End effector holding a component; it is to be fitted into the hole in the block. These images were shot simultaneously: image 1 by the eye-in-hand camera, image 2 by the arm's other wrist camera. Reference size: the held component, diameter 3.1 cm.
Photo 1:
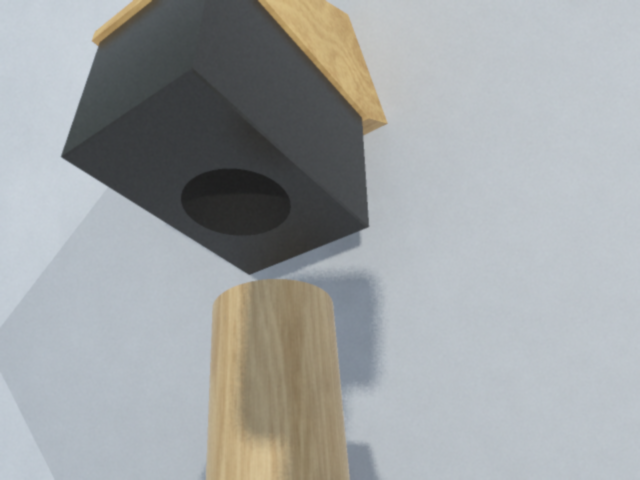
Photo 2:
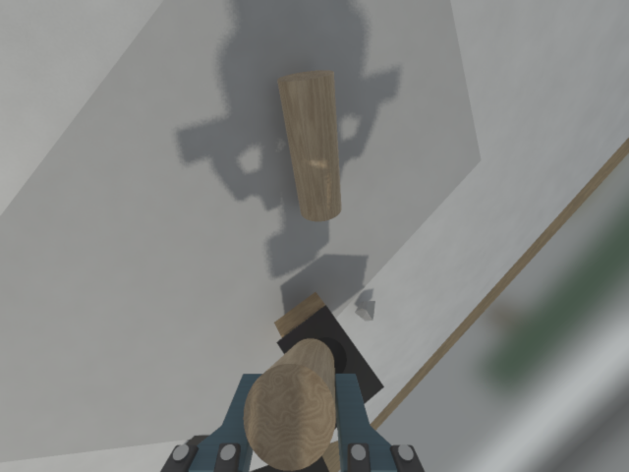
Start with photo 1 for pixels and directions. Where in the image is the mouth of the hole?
[236, 204]
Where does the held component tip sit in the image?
[273, 309]
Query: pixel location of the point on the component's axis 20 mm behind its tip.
[275, 384]
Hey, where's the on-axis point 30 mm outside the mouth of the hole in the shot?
[227, 297]
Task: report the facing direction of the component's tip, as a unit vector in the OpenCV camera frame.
[-0.07, -0.82, 0.56]
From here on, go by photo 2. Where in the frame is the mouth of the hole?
[326, 358]
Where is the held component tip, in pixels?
[310, 363]
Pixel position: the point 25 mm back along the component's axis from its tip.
[306, 372]
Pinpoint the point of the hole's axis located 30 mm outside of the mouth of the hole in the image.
[328, 367]
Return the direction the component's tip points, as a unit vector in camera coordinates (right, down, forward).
[0.07, 0.28, 0.96]
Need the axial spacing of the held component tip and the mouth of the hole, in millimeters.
32.2
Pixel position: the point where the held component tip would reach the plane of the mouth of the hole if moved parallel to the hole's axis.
[311, 355]
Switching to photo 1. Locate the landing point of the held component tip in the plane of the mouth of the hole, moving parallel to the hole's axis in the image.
[277, 209]
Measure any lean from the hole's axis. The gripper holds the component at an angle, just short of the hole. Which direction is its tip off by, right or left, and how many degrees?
Left, 3.9 degrees
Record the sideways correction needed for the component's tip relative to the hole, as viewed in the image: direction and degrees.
Right, 3.9°
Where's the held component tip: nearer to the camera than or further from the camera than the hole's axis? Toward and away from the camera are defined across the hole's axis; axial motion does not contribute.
Further
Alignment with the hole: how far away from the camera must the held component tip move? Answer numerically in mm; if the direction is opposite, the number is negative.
-0.8
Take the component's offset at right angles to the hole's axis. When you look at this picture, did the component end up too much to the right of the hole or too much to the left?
right
